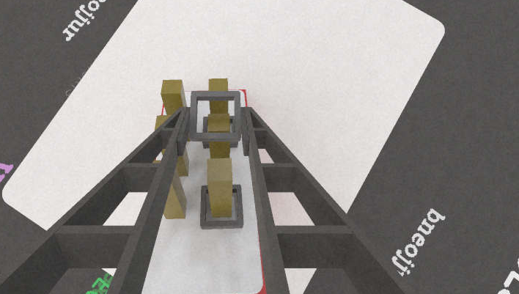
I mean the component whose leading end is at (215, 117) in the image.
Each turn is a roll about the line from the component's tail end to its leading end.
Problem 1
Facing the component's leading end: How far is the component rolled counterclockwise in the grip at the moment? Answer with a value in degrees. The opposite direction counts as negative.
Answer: 0

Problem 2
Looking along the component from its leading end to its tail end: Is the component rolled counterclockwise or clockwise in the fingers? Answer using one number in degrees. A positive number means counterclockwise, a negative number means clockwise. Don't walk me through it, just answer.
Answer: 0
